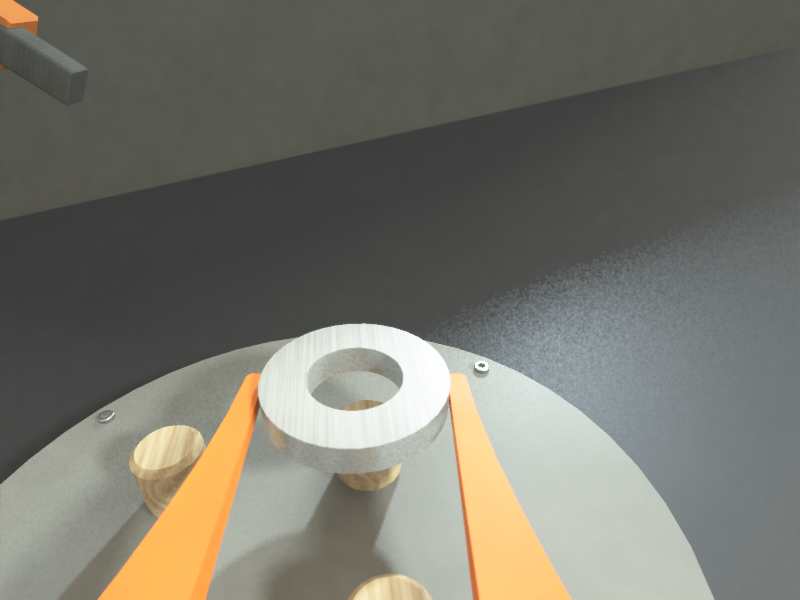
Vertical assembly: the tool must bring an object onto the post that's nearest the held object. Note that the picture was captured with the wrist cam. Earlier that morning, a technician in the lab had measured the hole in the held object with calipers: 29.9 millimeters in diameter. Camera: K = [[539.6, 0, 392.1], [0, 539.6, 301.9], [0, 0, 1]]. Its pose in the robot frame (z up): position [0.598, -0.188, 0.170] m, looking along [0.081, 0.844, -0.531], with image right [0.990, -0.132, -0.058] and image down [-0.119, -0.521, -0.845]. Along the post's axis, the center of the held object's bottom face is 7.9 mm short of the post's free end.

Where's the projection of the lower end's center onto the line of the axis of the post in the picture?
[362, 401]

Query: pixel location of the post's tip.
[364, 419]

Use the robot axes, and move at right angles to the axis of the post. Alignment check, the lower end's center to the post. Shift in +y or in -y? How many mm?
-y, 0.3 mm

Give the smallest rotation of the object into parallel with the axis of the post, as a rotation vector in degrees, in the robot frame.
[0, -3, 0]

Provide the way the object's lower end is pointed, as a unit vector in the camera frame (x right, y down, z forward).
[0.00, 0.85, 0.53]

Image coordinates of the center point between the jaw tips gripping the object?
[356, 377]

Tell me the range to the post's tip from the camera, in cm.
17.9 cm

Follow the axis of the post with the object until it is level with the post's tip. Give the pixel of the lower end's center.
[358, 419]

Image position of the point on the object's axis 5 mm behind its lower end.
[355, 389]

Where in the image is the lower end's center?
[356, 401]

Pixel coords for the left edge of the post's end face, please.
[335, 423]

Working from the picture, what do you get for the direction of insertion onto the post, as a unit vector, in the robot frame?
[0.00, 0.00, -1.00]

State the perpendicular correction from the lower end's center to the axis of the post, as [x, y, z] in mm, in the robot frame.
[1.9, -0.3, 0.0]

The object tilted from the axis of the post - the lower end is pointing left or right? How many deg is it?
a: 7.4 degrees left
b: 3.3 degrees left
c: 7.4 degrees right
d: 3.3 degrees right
b

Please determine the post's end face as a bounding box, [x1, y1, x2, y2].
[336, 400, 392, 440]
